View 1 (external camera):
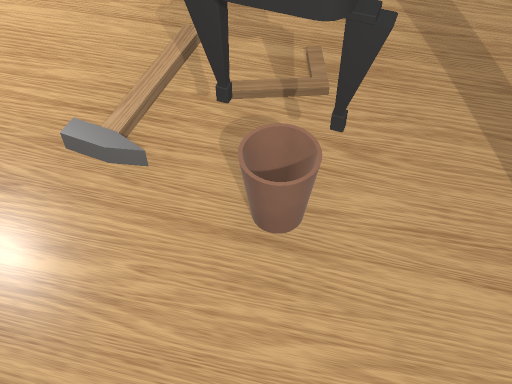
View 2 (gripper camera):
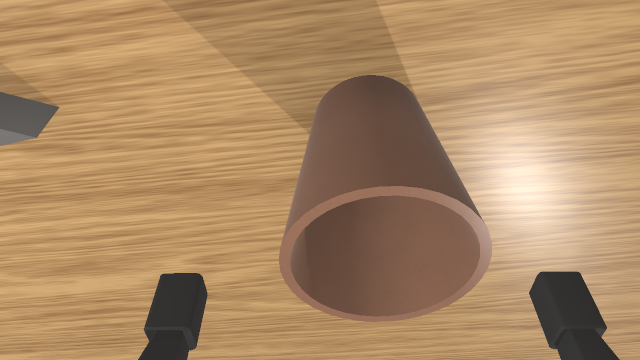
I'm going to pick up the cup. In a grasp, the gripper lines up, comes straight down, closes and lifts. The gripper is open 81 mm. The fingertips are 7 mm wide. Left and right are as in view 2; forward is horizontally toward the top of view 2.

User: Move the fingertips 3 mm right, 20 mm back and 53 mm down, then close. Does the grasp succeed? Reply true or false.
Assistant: true

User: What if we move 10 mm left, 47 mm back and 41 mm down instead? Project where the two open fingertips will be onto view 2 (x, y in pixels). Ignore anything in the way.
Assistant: [219, 270] and [434, 269]

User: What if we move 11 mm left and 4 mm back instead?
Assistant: [164, 294] and [483, 292]

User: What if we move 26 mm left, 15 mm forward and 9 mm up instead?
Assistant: [64, 278] and [442, 276]

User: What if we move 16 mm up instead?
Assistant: [194, 344] and [558, 343]
